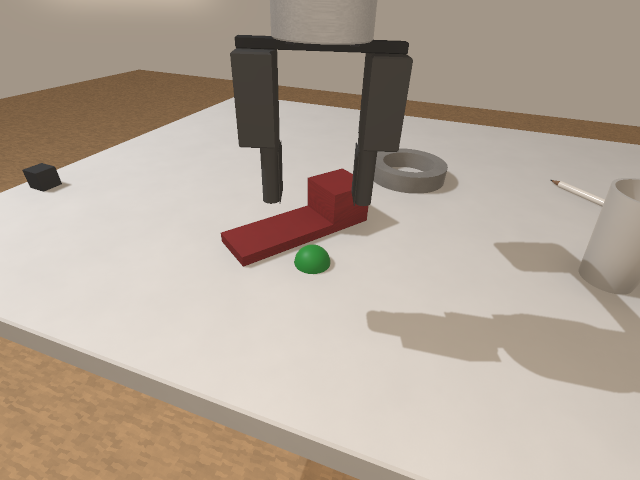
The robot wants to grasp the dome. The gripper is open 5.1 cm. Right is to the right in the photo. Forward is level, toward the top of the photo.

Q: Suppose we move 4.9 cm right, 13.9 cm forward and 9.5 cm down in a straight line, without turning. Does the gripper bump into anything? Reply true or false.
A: true
